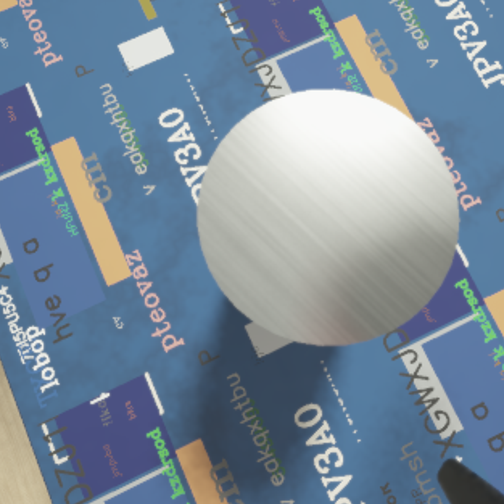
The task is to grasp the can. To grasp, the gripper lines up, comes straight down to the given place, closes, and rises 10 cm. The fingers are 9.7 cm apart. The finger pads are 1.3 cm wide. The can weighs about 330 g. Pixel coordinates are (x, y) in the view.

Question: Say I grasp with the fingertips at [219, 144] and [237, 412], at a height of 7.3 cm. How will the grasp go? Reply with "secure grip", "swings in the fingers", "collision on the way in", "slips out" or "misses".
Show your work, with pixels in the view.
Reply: Way in: clear.
The fingers overlap it by 4.9 cm from their tips.
They meet a corner or a slope.
That's too steep for friction to hold.
Answer: slips out
